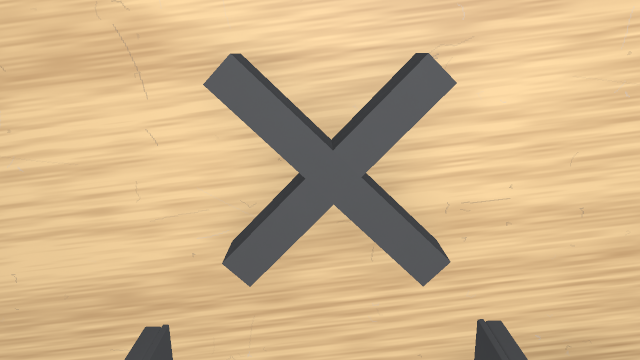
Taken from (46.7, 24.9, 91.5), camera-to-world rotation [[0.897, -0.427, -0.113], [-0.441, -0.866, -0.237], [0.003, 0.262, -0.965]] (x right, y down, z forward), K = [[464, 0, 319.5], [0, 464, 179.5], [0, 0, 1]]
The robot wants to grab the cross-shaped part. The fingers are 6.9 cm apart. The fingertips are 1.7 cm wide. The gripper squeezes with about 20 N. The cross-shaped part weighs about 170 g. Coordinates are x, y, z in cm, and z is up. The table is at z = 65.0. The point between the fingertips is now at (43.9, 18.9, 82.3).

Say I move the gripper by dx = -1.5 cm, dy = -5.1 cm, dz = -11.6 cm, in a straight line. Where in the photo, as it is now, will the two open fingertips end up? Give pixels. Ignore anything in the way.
(269, 301) and (407, 299)

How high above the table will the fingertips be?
5.8 cm

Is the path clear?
Yes

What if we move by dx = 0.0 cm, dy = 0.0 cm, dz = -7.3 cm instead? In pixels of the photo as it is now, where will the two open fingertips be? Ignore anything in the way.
(231, 235) and (411, 232)

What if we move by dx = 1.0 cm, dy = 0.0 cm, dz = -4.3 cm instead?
(240, 259) and (458, 255)
